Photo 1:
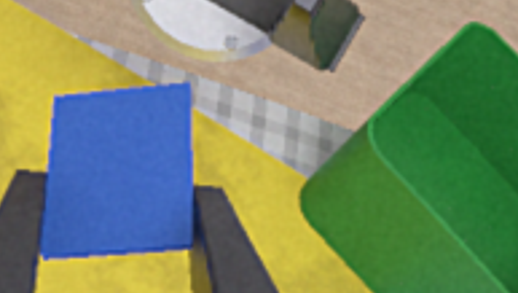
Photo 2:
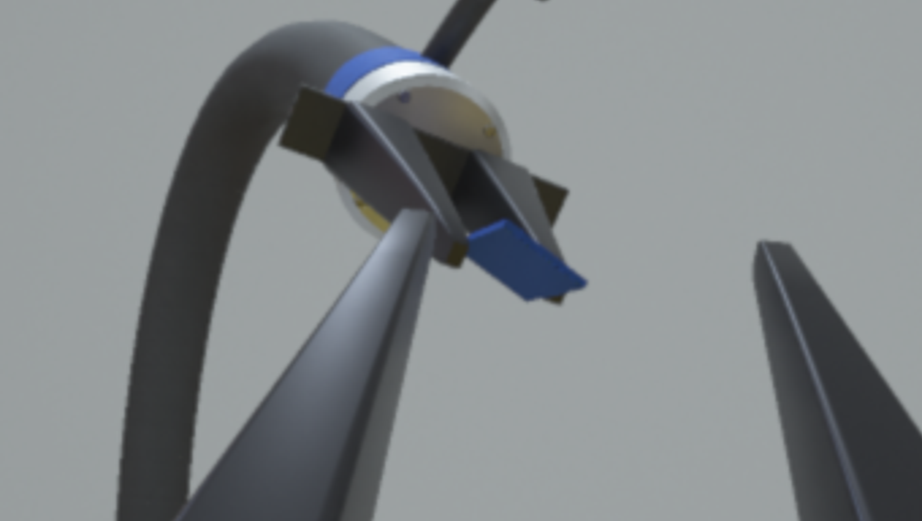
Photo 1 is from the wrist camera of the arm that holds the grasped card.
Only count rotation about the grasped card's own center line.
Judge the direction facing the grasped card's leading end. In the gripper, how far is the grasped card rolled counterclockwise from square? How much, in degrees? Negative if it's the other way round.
-17

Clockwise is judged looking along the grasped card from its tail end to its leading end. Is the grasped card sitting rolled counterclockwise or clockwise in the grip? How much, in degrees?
17 degrees counterclockwise
